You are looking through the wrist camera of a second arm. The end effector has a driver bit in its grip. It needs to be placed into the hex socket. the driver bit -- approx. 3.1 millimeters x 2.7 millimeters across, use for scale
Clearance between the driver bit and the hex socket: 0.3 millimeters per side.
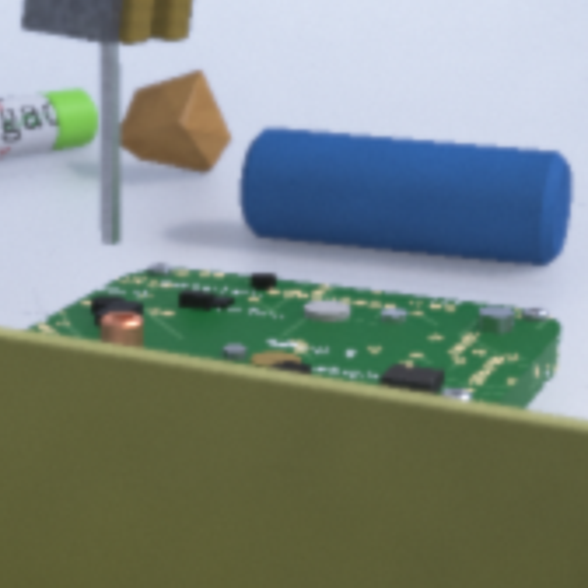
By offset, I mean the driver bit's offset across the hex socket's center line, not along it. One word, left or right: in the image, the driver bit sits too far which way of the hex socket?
left
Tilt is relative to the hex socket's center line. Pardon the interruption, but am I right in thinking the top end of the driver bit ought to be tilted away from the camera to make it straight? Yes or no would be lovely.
Yes
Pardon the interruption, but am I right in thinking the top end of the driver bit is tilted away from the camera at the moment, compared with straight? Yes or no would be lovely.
No
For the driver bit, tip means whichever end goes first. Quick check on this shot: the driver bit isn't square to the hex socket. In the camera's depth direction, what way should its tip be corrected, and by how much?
Toward the camera, 17°
